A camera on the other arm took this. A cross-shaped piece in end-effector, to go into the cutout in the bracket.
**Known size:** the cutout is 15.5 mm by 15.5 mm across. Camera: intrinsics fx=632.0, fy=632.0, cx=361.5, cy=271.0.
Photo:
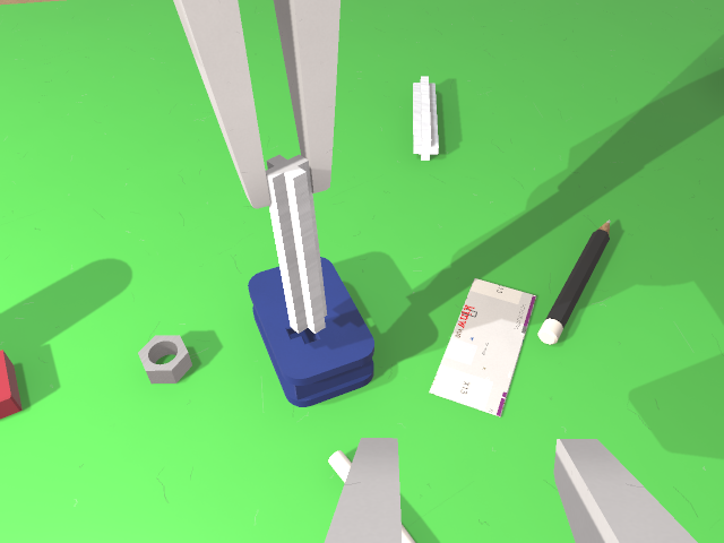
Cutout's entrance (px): [306, 327]
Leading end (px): [309, 320]
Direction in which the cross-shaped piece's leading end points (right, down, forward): [0.05, 0.74, 0.67]
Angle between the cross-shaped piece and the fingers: 6°
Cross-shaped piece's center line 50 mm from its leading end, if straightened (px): [299, 232]
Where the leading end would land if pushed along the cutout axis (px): [310, 338]
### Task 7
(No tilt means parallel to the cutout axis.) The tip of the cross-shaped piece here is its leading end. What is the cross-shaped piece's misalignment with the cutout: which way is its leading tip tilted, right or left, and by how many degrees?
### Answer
Right, 2 degrees
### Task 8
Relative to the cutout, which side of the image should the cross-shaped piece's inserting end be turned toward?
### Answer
Left
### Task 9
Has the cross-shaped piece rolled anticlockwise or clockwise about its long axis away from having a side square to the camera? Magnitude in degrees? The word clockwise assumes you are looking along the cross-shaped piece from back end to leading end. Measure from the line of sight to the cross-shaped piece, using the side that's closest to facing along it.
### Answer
Anticlockwise, 32°
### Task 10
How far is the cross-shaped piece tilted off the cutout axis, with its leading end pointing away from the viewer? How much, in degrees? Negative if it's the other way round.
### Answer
-4
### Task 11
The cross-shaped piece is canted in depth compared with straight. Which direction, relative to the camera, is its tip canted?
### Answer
Toward the camera
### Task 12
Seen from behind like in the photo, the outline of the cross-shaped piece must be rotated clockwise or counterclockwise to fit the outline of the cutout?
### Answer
clockwise
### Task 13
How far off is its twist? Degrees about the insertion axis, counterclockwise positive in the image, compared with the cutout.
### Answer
+18
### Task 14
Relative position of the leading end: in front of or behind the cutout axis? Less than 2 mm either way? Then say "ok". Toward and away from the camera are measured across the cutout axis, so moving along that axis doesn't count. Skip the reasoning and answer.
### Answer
In front
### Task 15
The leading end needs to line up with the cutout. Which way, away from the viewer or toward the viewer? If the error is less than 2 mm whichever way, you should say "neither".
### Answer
Away
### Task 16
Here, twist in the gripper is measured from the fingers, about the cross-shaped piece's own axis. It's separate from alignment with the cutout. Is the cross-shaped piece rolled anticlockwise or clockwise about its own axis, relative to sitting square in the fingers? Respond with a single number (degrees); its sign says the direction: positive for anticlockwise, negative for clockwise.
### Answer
18
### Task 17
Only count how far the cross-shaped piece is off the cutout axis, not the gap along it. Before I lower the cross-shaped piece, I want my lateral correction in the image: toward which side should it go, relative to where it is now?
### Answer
The left.
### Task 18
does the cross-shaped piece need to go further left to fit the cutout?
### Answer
yes
